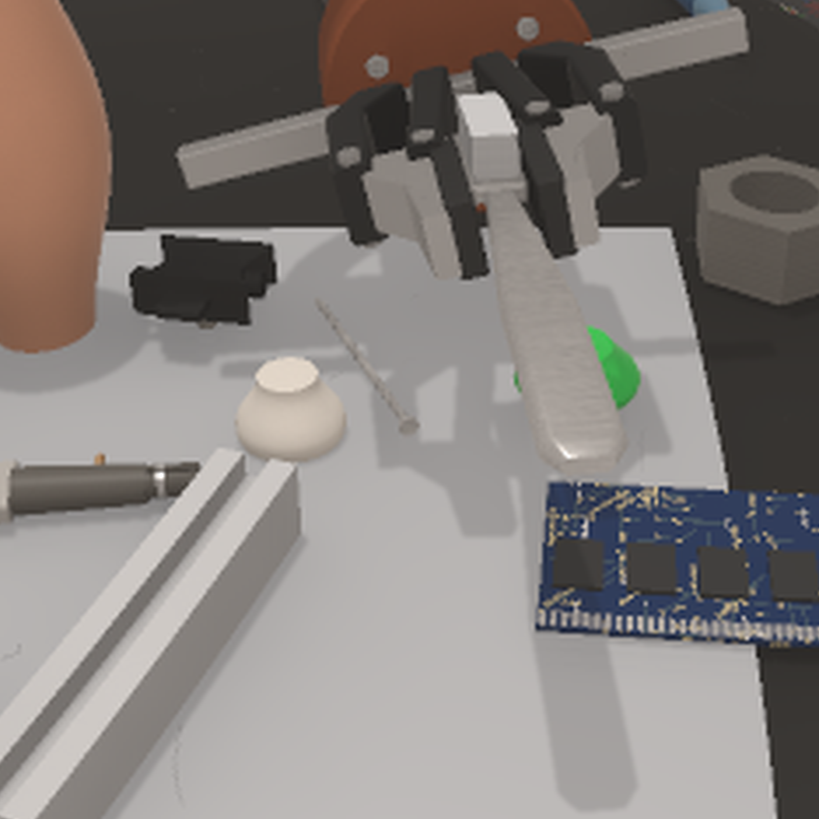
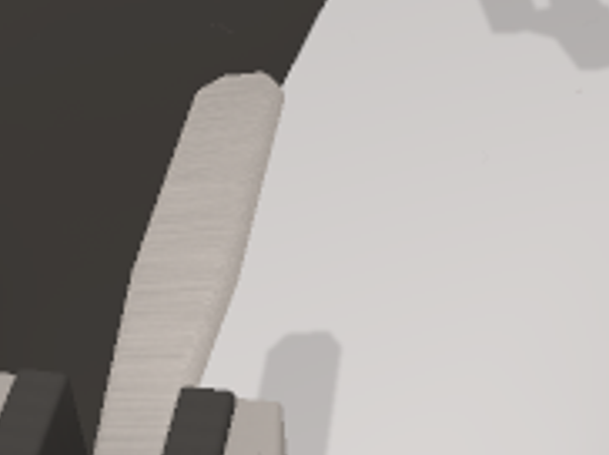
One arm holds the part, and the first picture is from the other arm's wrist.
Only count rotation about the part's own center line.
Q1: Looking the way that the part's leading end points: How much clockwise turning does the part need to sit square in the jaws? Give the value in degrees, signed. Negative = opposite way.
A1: 10
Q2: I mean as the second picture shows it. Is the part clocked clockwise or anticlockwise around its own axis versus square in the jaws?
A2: Anticlockwise
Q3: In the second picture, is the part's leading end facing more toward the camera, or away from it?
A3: Away
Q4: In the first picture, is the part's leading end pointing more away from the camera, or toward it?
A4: Toward
